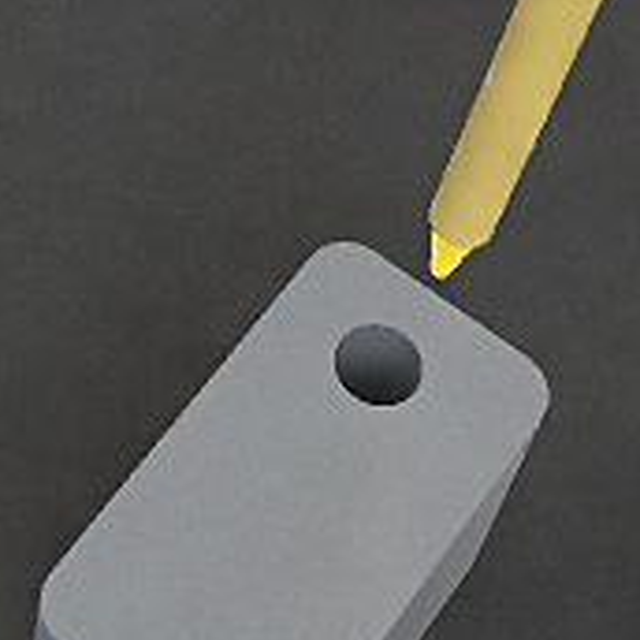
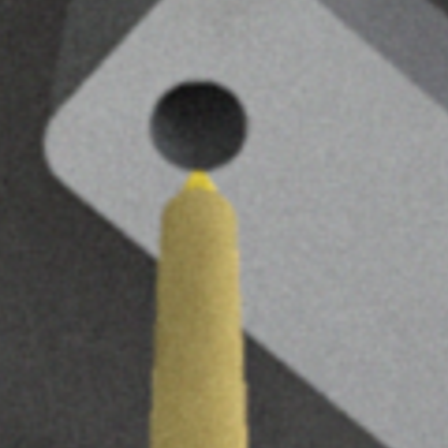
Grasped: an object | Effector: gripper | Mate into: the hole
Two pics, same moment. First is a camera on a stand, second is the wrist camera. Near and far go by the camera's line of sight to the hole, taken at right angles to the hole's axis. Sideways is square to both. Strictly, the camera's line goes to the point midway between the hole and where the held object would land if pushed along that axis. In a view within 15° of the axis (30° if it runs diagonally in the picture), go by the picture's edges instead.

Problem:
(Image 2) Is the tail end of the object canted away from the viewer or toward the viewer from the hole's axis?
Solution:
toward
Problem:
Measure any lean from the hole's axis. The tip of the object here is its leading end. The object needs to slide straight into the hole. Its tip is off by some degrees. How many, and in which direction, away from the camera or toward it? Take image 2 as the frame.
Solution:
2 degrees, away from the camera.
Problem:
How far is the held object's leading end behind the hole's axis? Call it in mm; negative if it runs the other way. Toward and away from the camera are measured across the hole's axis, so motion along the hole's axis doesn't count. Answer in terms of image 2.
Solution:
-3.0
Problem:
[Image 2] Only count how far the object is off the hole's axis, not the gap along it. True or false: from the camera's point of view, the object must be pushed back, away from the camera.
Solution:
True
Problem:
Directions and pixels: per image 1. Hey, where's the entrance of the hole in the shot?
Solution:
(378, 364)
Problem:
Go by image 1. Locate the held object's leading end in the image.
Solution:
(432, 284)
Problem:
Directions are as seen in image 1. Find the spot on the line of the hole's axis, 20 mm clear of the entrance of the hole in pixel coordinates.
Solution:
(406, 285)
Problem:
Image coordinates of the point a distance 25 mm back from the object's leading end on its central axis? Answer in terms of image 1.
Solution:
(482, 173)
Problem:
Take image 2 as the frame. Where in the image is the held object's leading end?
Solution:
(198, 169)
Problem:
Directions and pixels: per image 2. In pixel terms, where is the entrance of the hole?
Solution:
(198, 126)
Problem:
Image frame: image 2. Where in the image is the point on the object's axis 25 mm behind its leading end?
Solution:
(198, 262)
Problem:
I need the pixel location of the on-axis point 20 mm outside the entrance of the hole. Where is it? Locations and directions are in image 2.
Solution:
(197, 197)
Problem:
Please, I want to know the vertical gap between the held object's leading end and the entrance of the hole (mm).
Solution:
20.0
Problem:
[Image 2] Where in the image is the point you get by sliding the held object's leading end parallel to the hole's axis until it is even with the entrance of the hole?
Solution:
(199, 100)
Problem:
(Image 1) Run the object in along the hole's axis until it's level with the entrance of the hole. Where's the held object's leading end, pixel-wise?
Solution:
(403, 364)
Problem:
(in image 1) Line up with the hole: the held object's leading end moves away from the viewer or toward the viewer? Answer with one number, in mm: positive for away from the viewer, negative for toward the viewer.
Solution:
-1.2
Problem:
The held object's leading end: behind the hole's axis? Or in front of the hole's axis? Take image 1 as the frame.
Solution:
behind
